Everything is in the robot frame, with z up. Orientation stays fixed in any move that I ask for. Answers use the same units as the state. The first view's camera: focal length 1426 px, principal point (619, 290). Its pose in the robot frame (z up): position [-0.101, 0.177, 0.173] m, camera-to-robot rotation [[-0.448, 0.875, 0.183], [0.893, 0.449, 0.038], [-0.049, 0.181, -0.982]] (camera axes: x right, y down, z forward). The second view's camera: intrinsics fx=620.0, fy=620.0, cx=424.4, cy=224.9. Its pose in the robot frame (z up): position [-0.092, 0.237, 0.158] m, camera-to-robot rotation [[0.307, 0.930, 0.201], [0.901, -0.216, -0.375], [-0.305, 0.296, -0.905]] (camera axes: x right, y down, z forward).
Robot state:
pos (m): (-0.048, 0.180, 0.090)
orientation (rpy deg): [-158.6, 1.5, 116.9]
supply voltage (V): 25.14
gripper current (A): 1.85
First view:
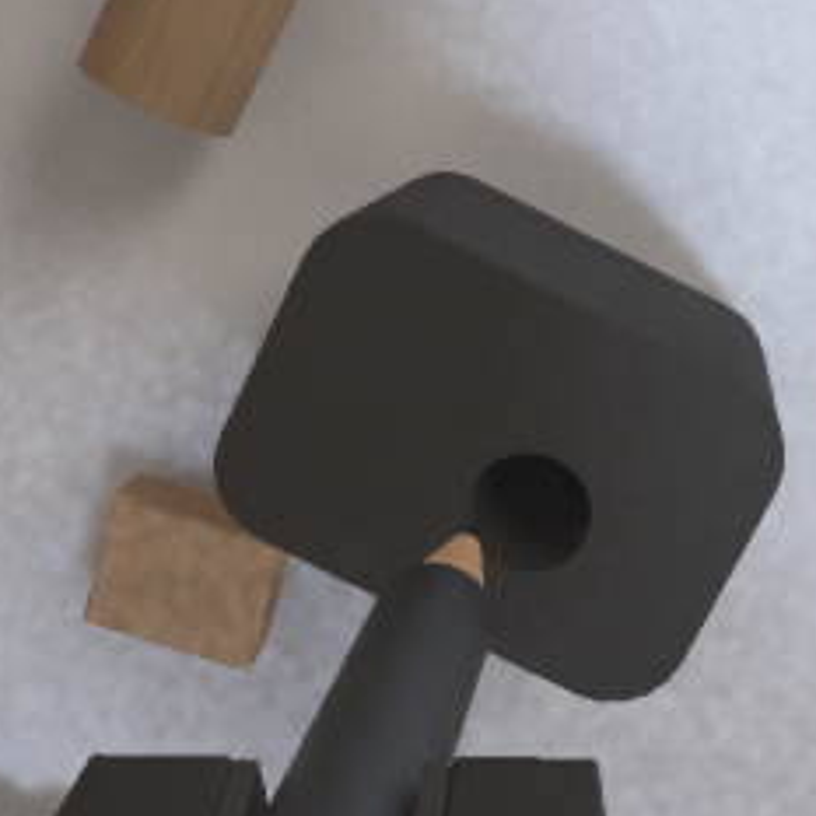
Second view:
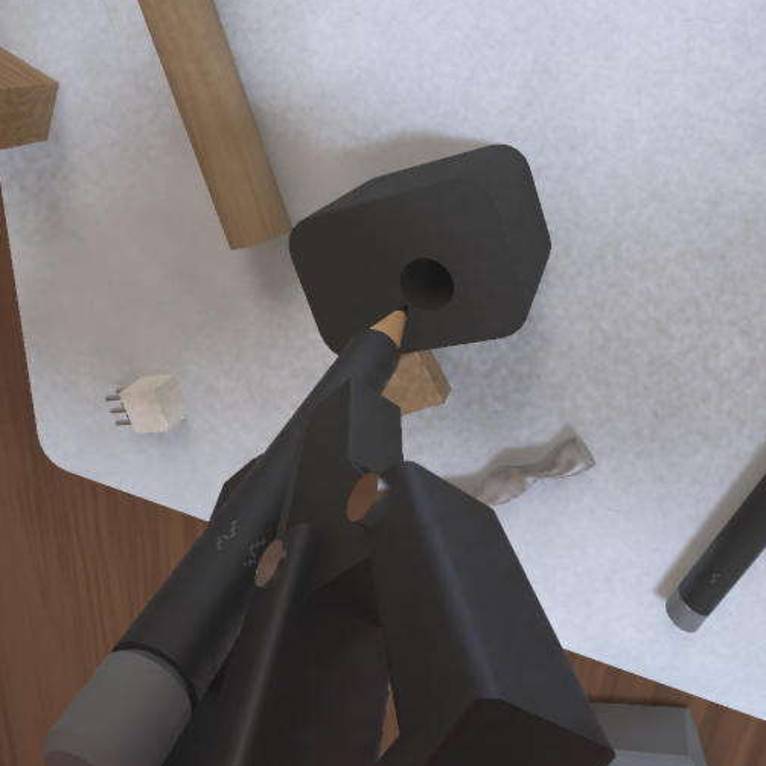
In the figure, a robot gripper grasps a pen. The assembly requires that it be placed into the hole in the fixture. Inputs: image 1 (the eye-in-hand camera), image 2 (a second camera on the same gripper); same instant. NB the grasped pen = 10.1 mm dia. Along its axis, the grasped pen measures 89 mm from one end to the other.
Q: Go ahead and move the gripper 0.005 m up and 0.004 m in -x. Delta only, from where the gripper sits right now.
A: (-0.004, 0.000, 0.005)
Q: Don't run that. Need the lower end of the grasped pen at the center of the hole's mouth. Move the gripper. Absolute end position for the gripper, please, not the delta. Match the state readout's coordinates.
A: (-0.050, 0.184, 0.086)
